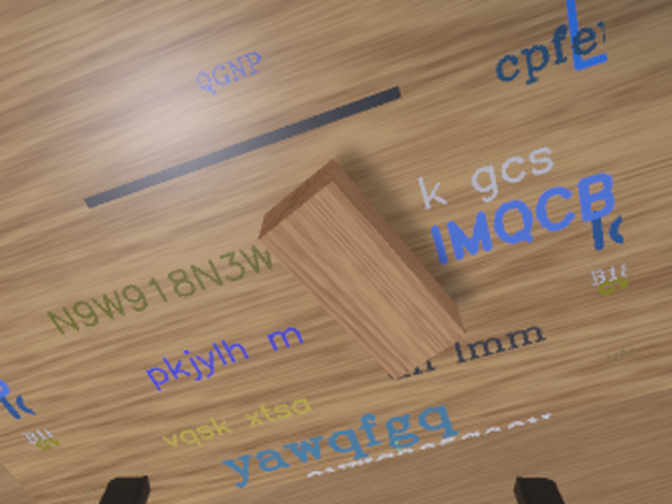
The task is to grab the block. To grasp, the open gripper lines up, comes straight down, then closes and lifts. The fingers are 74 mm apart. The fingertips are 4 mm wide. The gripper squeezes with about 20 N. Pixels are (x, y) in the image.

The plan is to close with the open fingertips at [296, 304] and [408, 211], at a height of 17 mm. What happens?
It's held firmly, and lifts cleanly.
